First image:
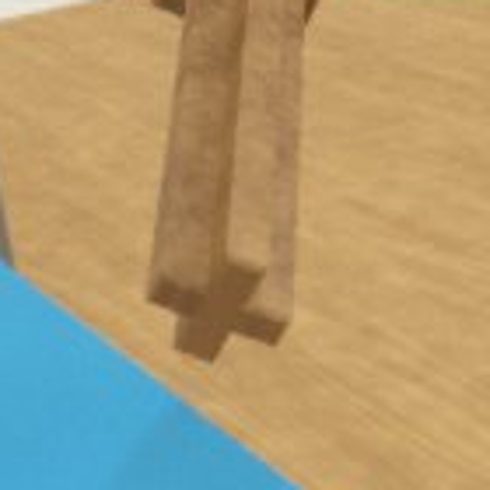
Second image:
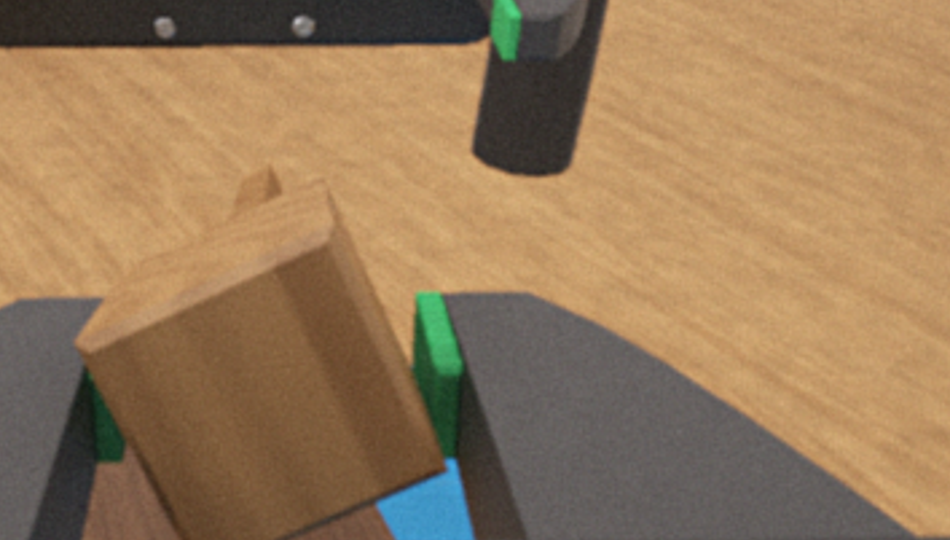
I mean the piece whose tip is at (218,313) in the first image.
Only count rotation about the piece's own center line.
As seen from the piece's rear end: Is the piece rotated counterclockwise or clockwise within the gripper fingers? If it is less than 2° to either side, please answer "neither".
Counterclockwise
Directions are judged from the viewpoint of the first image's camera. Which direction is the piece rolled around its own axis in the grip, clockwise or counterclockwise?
Clockwise
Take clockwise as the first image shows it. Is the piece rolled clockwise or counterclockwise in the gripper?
Clockwise
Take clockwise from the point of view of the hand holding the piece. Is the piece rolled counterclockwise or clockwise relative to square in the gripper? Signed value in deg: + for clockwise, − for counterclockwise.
-25
